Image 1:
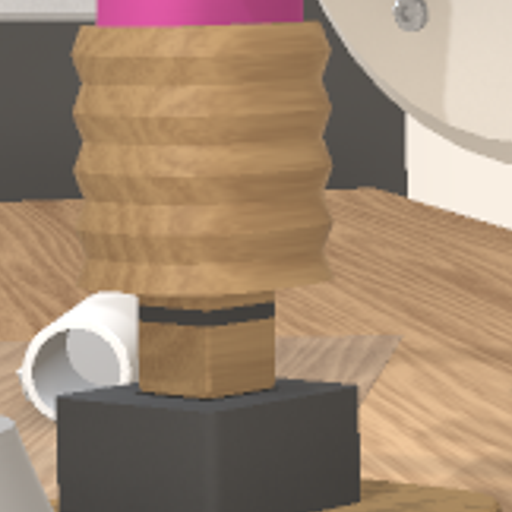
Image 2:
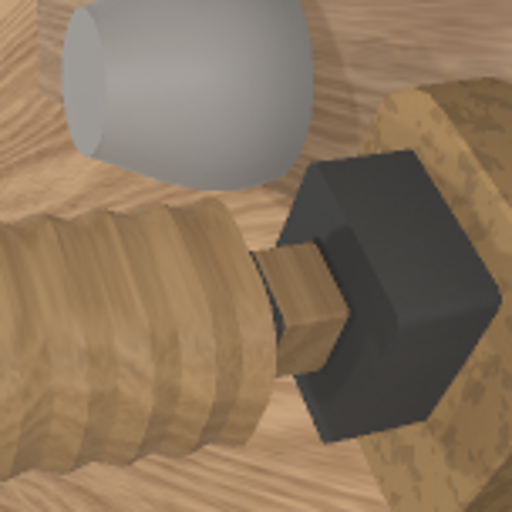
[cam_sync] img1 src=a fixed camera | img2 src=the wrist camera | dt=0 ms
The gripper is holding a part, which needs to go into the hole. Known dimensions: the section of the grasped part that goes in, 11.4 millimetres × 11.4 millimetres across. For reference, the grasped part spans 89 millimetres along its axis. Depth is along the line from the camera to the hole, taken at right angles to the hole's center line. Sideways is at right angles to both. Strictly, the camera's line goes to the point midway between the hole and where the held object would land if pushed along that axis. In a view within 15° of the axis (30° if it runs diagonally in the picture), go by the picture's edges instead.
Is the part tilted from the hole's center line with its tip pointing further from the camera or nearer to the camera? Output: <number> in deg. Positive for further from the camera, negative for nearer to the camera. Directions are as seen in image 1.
0.5
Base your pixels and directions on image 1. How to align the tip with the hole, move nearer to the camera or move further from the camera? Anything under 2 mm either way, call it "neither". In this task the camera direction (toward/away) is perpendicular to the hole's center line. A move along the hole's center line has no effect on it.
neither
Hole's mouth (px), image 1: (207, 391)
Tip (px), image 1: (207, 389)
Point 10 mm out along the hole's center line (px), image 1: (205, 303)
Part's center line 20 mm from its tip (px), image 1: (204, 213)
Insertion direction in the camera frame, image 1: [0.02, 1.00, 0.03]
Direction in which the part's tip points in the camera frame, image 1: [0.01, 1.00, 0.04]
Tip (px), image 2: (318, 306)
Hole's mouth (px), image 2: (320, 305)
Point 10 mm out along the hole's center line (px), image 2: (241, 318)
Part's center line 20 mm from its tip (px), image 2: (154, 331)
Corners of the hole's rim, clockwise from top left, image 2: (316, 236), (355, 313), (323, 373), (288, 298)
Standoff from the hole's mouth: 0.2 mm
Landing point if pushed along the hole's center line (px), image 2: (320, 305)
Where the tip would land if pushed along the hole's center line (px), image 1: (207, 390)
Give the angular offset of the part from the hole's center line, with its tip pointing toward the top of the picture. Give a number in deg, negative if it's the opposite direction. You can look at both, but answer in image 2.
0.3
